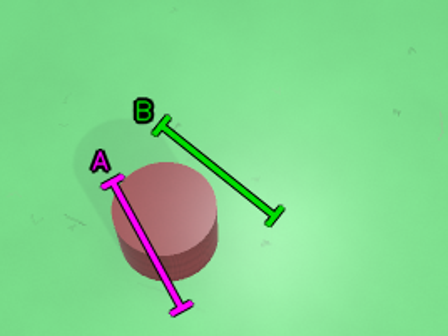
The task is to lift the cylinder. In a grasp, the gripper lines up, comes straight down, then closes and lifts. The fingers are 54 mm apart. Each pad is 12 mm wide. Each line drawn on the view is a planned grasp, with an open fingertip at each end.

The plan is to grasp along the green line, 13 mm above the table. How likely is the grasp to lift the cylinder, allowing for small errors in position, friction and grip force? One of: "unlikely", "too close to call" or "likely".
unlikely
